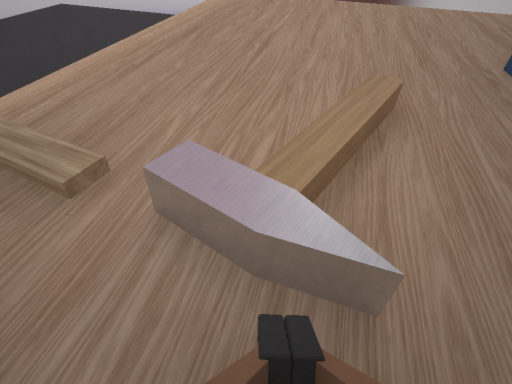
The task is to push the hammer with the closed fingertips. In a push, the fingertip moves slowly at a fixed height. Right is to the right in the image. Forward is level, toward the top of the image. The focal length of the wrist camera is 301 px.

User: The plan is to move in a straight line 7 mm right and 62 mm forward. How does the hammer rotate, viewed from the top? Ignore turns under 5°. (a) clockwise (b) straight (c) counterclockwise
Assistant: c
